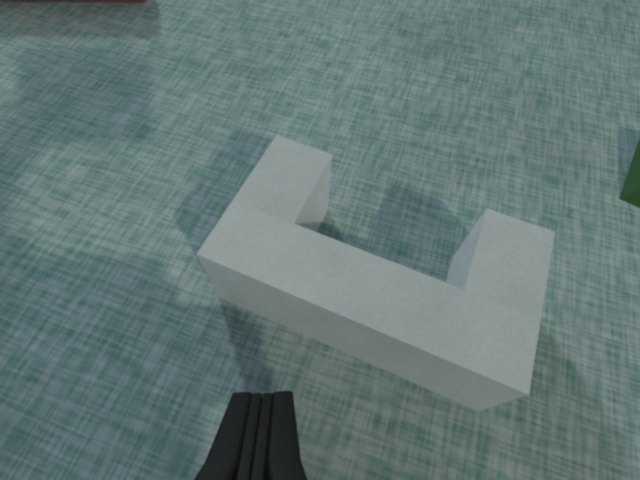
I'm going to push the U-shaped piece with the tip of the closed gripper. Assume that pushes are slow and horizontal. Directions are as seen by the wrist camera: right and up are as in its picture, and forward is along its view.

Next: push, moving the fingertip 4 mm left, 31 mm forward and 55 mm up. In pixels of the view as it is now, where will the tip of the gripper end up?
[266, 201]

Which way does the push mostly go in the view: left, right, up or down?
up

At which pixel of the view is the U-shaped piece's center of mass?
[367, 280]

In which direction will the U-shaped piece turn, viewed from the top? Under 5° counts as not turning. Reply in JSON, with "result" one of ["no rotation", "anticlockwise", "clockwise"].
{"result": "clockwise"}

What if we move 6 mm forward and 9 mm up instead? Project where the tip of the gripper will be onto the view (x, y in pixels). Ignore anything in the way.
[267, 378]

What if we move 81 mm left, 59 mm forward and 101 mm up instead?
[72, 88]

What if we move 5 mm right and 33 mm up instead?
[285, 280]

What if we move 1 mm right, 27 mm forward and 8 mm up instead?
[281, 354]
